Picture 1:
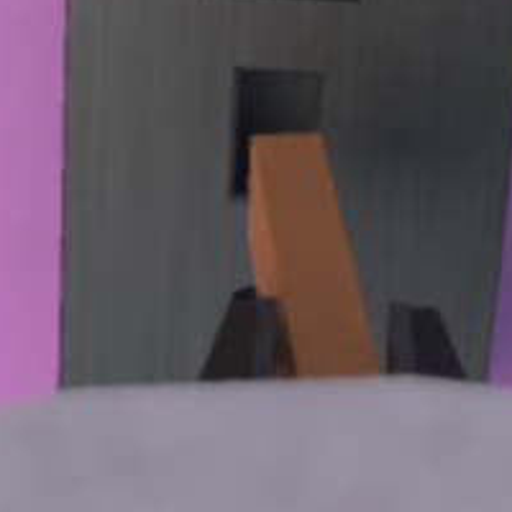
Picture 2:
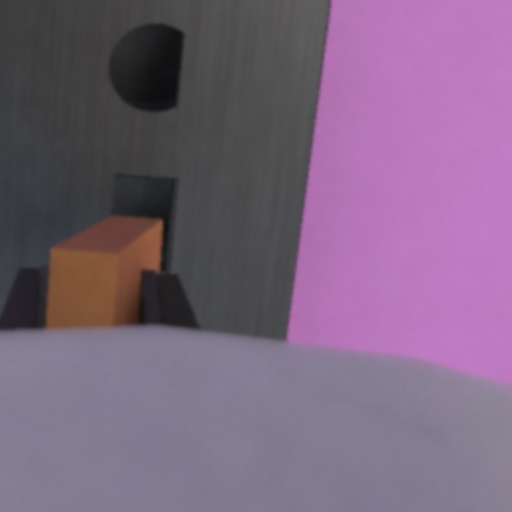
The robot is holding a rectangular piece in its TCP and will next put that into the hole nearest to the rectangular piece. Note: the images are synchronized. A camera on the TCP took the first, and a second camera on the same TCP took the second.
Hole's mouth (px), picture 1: [274, 138]
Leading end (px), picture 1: [283, 185]
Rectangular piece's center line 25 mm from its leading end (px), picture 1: [322, 373]
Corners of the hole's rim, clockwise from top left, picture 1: [238, 72], [317, 77], [308, 202], [231, 197]
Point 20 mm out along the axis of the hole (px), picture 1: [266, 209]
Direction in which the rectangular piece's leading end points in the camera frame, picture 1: [-0.12, -0.58, 0.81]
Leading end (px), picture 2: [134, 264]
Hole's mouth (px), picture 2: [141, 226]
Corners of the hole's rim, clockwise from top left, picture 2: [115, 177], [174, 181], [165, 273], [108, 269]
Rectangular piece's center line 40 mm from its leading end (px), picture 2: [81, 312]
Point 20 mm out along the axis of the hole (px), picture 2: [146, 290]
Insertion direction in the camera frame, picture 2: [0.04, -0.32, 0.95]
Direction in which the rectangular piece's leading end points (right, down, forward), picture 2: [0.20, -0.01, 0.98]
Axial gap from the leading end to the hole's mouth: 13 mm
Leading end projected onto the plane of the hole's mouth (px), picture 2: [131, 224]
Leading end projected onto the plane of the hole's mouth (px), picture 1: [286, 141]
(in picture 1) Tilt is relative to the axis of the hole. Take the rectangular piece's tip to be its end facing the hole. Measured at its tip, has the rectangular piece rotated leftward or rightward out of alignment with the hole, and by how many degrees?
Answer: Leftward, 10°
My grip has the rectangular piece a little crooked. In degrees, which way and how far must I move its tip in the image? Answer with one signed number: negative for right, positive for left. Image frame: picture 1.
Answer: -10°
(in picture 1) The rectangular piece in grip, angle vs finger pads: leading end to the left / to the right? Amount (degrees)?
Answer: Left, 9 degrees
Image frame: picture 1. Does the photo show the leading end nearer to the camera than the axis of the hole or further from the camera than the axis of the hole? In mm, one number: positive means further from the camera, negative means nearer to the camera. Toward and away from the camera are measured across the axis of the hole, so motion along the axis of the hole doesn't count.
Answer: 0
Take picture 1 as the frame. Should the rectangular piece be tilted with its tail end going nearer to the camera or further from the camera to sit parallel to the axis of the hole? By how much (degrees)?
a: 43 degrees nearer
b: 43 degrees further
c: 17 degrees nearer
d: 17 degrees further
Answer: c
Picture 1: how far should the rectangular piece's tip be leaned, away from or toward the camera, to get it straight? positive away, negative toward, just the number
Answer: +17°
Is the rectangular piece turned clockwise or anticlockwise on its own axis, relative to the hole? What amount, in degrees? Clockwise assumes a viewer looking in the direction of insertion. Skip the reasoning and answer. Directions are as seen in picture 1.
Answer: Anticlockwise, 2 degrees
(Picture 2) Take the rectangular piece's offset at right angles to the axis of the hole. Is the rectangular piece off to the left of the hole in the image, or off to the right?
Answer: It's off to the left.
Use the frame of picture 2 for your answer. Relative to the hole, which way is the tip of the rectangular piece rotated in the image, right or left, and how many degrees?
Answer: Right, 7 degrees
